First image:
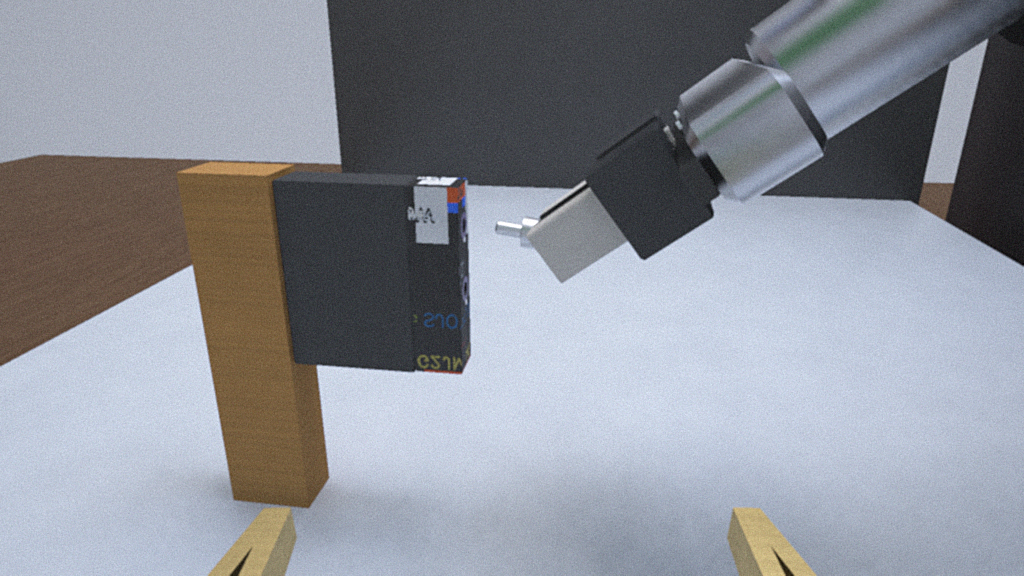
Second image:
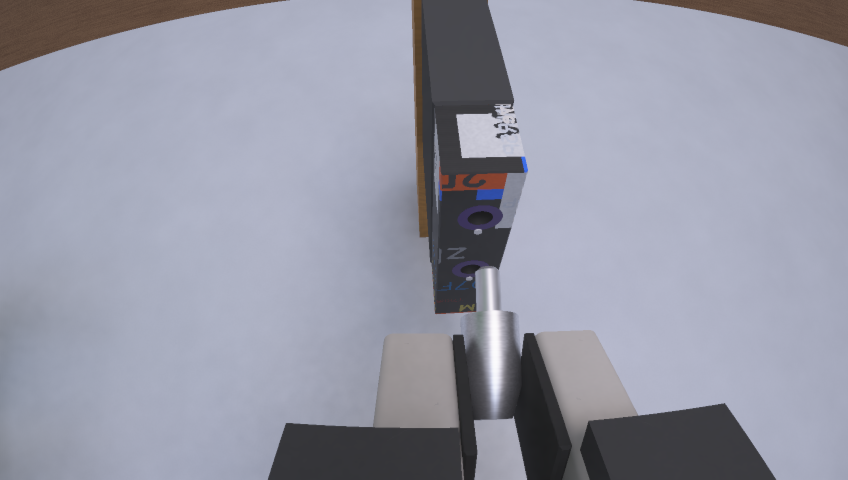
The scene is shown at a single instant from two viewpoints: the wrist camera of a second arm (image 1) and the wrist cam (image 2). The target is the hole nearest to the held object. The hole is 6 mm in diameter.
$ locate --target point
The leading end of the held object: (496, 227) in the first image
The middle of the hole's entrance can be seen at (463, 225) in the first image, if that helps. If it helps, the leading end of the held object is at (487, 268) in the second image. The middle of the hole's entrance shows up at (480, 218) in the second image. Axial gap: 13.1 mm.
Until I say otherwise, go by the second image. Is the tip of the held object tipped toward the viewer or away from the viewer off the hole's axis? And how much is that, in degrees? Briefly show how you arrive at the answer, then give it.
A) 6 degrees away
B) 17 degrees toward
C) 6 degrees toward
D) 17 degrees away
Tip at (487, 268)
30 mm back along its center line: (492, 407)
If it were straight, that would be at (502, 405)
The difference has a component of 2.4 px away from the viewer
At about 0.75 px/mm, that's 2.4 / 0.75 = 3.2 mm
Its tail end leans asin(3.2 / 30) = 6° that way, so its tip points toward the viewer
So: C
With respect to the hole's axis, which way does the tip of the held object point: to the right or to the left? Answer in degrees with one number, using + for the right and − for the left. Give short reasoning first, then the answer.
Tip at (487, 268)
30 mm back along its center line: (492, 407)
If it were straight, that would be at (502, 405)
The difference has a component of 10.8 px to the left
At about 4.99 px/mm, that's 10.8 / 4.99 = 2.2 mm
Its tail end leans asin(2.2 / 30) = 4° that way, so its tip points to the right
So: 4
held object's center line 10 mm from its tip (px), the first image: (520, 231)
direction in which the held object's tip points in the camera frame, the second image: [0.00, -0.92, 0.38]
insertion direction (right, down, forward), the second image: [-0.05, -0.87, 0.49]
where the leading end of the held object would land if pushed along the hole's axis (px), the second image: (480, 218)
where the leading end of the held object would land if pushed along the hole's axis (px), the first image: (463, 225)
